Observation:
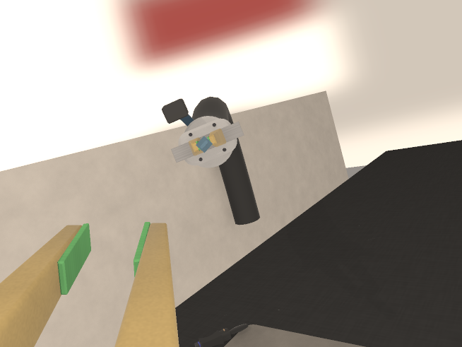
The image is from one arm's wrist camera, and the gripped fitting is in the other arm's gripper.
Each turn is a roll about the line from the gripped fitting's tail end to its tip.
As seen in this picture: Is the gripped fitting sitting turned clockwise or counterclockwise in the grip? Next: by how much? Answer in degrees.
26° counterclockwise
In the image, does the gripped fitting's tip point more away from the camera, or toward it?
toward
